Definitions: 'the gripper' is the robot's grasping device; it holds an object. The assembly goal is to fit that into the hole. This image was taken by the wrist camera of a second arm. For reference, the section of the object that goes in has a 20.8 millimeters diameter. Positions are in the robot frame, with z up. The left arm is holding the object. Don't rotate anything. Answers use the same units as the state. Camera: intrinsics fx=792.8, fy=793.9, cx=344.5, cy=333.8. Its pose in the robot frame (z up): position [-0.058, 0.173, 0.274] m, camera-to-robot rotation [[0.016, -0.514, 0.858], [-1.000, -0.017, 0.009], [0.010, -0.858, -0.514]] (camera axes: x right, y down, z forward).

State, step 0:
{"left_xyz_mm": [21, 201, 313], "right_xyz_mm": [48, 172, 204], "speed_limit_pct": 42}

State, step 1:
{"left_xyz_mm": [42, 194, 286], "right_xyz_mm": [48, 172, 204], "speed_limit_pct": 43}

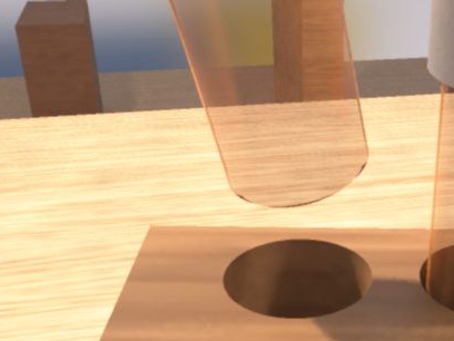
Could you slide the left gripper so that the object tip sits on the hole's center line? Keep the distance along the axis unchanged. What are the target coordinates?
[40, 195, 286]

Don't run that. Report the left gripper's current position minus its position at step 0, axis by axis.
[21, -7, -27]

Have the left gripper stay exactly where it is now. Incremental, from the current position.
[0, 0, 0]

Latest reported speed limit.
43%
